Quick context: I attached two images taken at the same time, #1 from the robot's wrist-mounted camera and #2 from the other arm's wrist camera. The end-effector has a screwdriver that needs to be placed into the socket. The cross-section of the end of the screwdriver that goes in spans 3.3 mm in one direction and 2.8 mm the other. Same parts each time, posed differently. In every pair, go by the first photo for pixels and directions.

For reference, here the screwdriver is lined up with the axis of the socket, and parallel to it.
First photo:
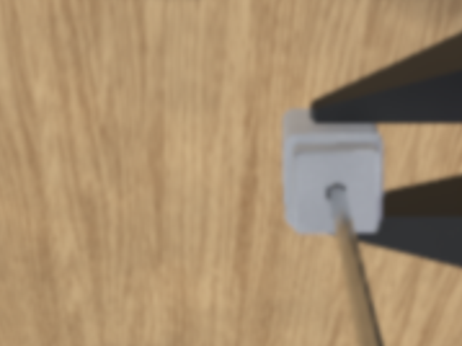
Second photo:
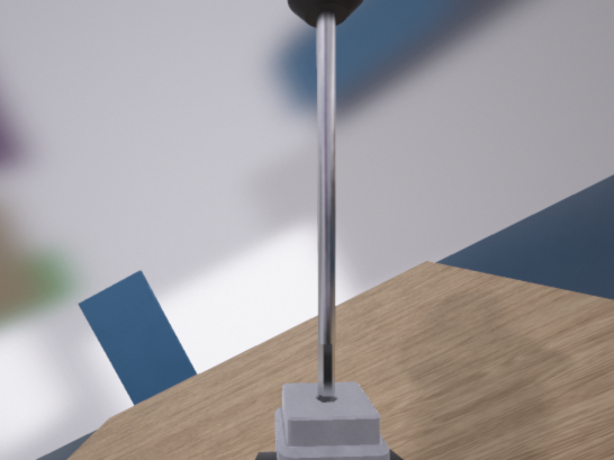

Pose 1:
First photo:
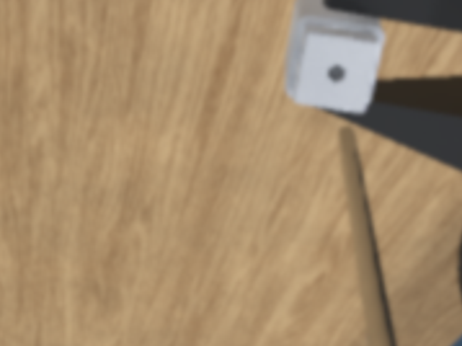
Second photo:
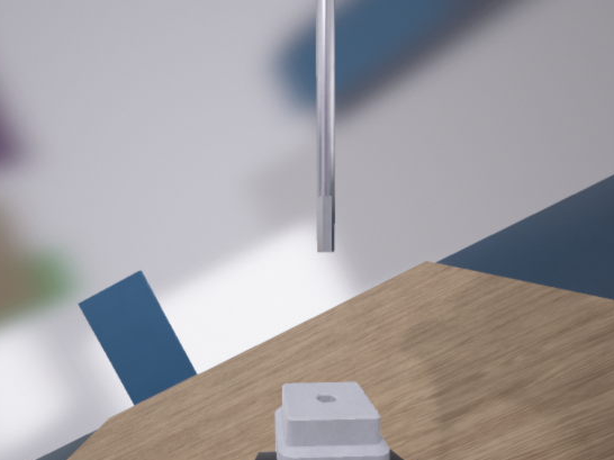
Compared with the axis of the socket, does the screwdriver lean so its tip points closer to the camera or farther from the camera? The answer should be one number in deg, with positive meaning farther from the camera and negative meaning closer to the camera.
0

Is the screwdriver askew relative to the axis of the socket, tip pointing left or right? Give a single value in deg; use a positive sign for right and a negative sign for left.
0

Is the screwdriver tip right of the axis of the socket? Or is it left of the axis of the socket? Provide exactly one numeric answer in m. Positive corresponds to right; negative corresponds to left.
-0.0001

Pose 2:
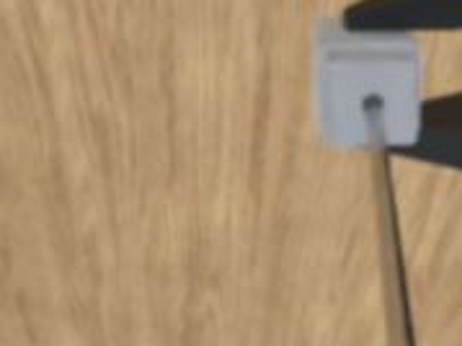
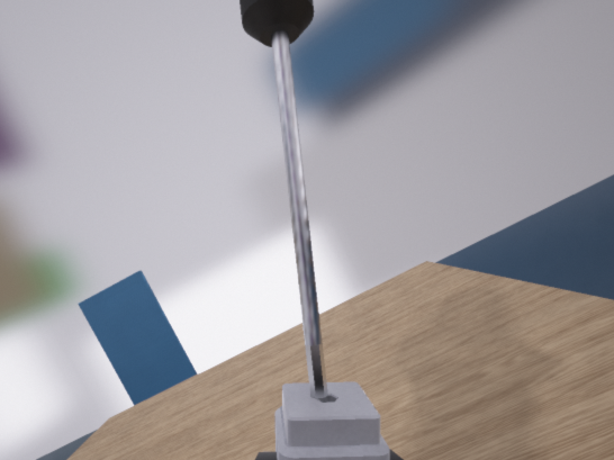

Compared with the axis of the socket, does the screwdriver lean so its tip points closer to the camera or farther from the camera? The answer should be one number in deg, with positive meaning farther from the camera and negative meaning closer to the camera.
-4

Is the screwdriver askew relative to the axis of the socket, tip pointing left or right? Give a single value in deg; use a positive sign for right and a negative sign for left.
+5

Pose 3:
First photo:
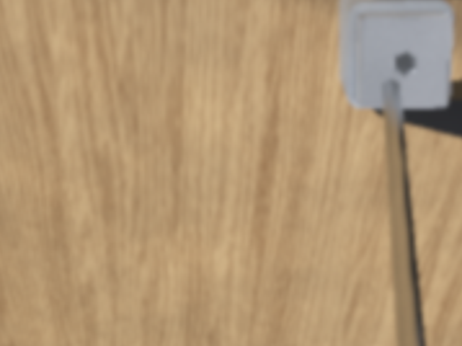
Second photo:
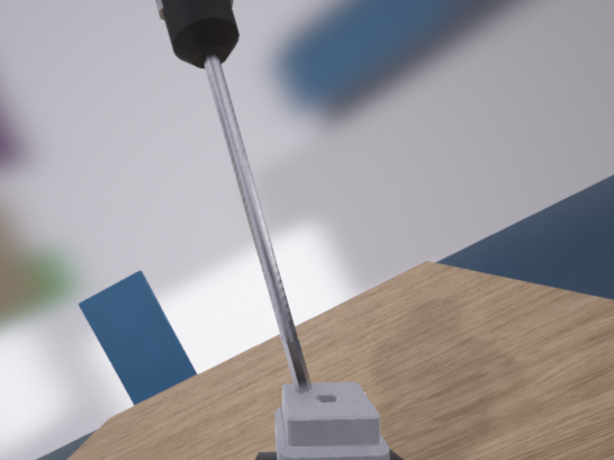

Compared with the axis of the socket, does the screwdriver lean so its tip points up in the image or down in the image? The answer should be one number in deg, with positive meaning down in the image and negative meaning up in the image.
-15

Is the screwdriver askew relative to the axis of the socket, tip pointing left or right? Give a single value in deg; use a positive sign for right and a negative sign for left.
+5

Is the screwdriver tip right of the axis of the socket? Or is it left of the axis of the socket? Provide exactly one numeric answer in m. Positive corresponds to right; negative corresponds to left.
-0.0023

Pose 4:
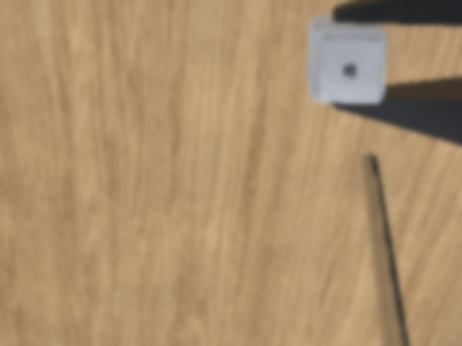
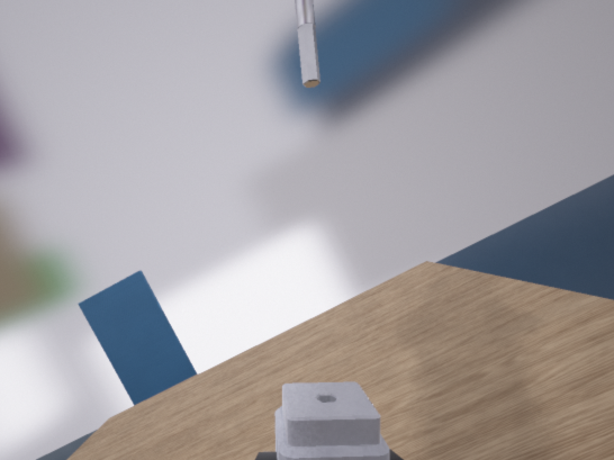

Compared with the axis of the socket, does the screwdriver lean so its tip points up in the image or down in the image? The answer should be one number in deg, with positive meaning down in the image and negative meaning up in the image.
-5

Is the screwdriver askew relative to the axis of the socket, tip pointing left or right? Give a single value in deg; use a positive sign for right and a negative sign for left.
+3

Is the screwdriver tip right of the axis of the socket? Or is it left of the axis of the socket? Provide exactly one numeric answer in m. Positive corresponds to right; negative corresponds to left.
-0.0024

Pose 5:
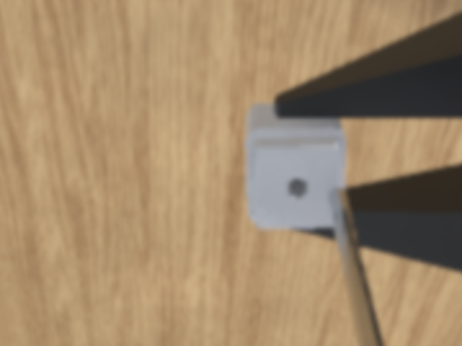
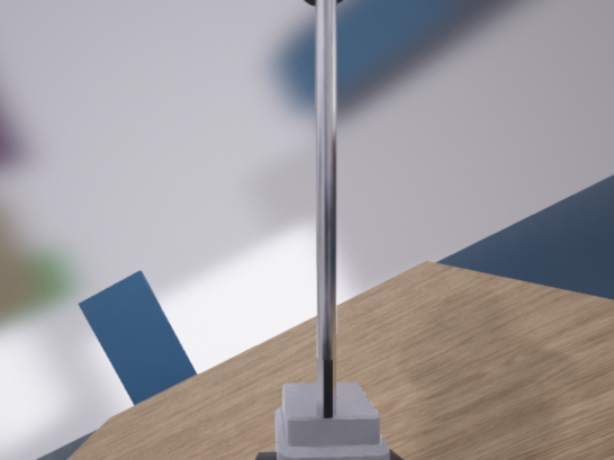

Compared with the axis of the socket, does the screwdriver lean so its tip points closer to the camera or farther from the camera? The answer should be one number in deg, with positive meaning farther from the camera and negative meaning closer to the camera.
0

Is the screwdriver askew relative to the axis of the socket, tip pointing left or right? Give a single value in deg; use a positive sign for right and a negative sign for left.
0

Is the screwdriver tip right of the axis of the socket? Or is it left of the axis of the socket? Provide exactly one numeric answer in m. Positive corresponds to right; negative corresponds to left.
+0.0069
